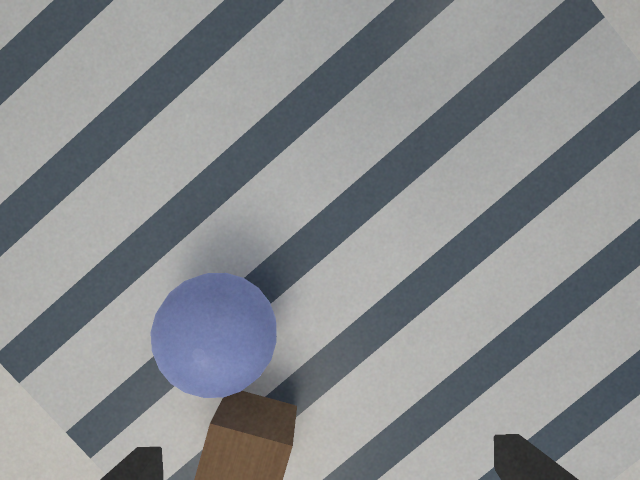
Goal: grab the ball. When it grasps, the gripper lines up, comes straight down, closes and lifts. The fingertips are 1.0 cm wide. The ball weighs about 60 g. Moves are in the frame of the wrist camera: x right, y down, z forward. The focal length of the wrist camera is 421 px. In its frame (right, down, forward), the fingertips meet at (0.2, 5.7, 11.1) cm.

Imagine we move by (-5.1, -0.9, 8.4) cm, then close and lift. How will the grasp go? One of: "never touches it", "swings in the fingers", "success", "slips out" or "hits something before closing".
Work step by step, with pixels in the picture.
Open fingertips: (119, 347) and (307, 340)
Their height above the table: 3.5 cm
Way in: clear.
The fingers overlap it by 2.3 cm from their tips.
Width at the pads: 5.5 cm
Once gripped, the pads press on it about 10° from head-on.
Weight: about 60 g
Center of mass: (216, 333), 0.3 cm horizontally from the middle of where it's gripped
The pads can hold that.
Answer: success

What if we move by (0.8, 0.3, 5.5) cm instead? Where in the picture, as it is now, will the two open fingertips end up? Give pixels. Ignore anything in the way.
(235, 396) and (455, 389)

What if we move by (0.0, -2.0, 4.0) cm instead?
(204, 346) and (447, 338)

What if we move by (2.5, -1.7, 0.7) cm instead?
(260, 388) and (572, 377)
